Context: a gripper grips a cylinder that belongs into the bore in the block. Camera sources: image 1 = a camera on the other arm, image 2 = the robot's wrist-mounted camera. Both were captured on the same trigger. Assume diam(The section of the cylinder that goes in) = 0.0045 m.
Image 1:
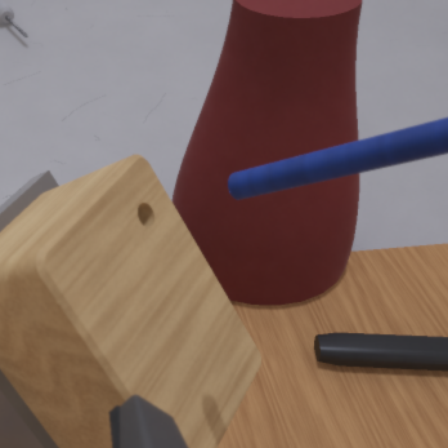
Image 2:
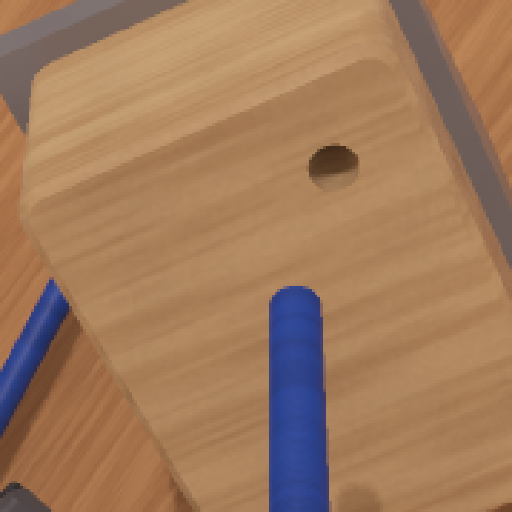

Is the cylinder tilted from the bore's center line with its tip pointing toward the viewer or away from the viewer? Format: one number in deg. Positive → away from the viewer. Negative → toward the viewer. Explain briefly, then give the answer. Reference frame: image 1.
Tip at (235, 186)
30 mm back along its center line: (427, 140)
If it were straight, that would be at (429, 123)
The difference has a component of 5.6 px toward the viewer
At about 2.63 px/mm, that's 5.6 / 2.63 = 2.1 mm
Its rear end leans asin(2.1 / 30) = 4° that way, so its tip points away from the viewer
=> 4
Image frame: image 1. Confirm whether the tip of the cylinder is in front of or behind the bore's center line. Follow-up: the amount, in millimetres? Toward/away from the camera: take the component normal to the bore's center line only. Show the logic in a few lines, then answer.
Image 1: tip at (235, 186), bore at (146, 214)
Image 2: tip at (295, 305), bore at (333, 167)
Let g be the gap along the axis, d the offset away from image 1's camera, and s the offset downward in image 1
s ≈ 0.2 mm
In image 1 it looks 15.1 mm out along the axis: 0.78 g + 0.63 d = 15.1
In image 2 it looks -5.5 mm across the axis (right is positive): 0.99 d - 0.14 s = -5.5
Solving: g = 23.8 mm, d = -5.5 mm
=> 5.5 mm in front
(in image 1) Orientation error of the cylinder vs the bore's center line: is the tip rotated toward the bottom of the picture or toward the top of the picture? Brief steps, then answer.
Tip at (235, 186)
30 mm back along its center line: (427, 140)
If it were straight, that would be at (429, 123)
The difference has a component of 15.6 px toward the bottom of the picture
At about 7.73 px/mm, that's 15.6 / 7.73 = 2.0 mm
Its rear end leans asin(2.0 / 30) = 4° that way, so its tip points toward the top of the picture
=> Up
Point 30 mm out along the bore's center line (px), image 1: (284, 169)
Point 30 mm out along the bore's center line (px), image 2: (369, 337)
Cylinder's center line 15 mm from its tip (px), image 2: (297, 418)
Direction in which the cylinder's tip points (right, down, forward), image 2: [0.00, -0.55, 0.84]
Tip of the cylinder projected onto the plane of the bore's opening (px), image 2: (275, 174)
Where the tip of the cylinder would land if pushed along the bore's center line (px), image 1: (128, 221)
